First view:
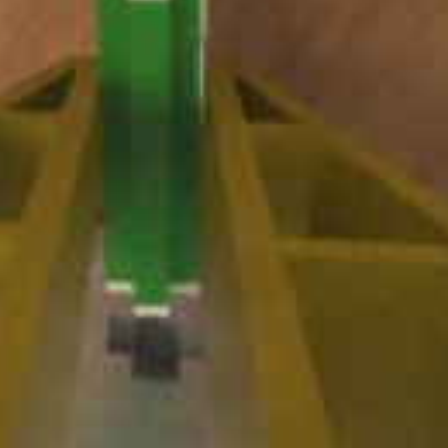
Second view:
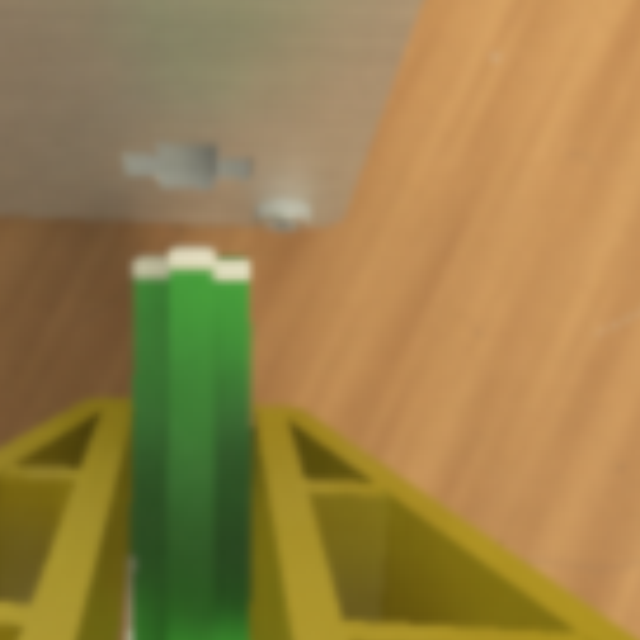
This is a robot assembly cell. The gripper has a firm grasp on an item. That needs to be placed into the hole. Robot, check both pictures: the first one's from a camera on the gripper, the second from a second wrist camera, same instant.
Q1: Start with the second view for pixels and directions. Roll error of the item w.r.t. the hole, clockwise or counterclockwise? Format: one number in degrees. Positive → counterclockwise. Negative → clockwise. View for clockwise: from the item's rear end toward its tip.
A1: 1

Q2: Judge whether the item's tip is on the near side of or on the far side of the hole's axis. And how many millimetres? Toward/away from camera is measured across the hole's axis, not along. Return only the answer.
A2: 0.7 mm to the far side

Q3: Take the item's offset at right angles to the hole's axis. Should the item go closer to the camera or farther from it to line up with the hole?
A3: Closer

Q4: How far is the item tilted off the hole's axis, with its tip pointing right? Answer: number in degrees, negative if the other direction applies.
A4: -2

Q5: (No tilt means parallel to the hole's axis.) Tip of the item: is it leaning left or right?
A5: Left.

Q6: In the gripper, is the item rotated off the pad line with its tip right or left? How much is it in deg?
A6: 2 degrees left
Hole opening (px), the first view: (157, 337)
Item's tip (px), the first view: (152, 282)
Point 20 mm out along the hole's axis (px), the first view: (164, 202)
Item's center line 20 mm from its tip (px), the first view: (151, 138)
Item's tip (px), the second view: (192, 260)
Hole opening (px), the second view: (187, 166)
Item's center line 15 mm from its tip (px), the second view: (191, 448)
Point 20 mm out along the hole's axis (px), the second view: (176, 412)
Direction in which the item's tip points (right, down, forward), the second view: [0.02, -0.96, 0.29]
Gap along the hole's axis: 7.6 mm
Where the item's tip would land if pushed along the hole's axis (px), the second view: (196, 170)
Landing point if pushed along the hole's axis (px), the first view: (150, 331)

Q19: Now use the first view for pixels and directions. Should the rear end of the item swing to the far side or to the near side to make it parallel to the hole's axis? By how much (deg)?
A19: 0 degrees
